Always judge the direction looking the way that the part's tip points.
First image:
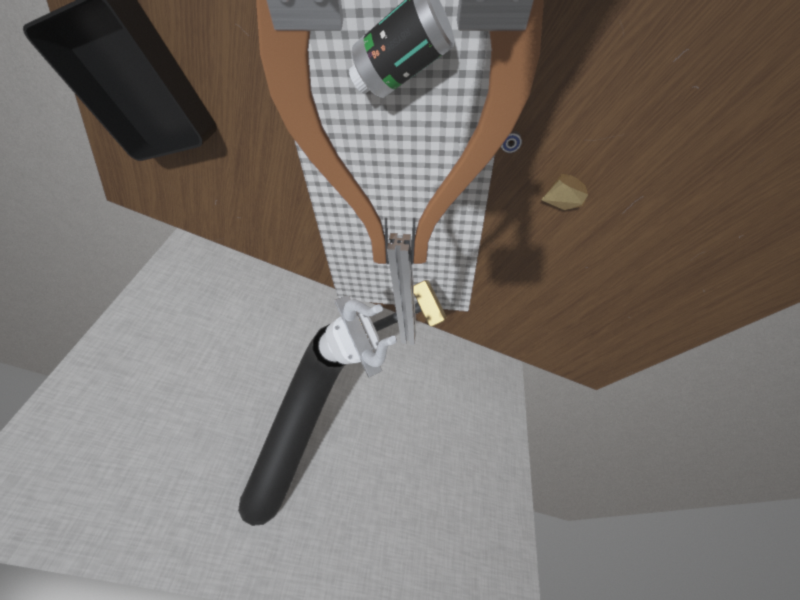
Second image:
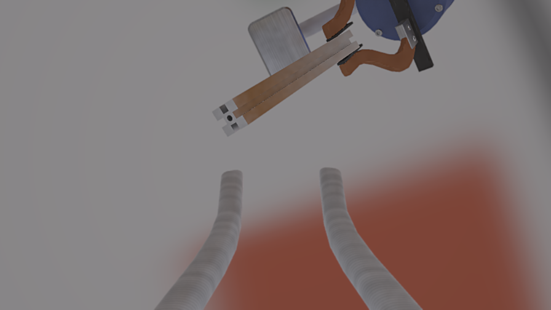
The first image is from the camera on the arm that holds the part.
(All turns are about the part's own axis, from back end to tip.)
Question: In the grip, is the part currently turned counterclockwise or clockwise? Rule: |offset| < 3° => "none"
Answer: clockwise

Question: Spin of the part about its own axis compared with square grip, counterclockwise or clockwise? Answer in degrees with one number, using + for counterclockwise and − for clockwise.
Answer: -8.5
